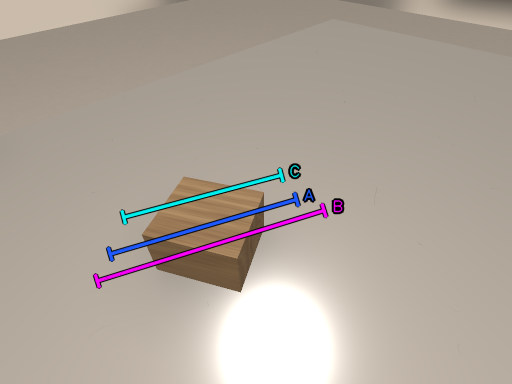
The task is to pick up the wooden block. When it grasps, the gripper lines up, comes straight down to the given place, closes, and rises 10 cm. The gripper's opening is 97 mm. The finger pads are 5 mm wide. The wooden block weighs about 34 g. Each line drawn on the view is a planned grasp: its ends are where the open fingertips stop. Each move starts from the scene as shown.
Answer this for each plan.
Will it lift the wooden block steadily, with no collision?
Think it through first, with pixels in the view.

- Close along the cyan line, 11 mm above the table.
Open fingertips: [123, 217] and [281, 175]
Way in: clear.
The fingers overlap it by 18 mm from their tips.
They only catch its edge, so the first finger pushes it aside.
Answer: No

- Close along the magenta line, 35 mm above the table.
Open fingertips: [97, 281] and [324, 210]
Way in: clear.
Between the pads: nothing. They close 6 mm short of it.
Answer: No
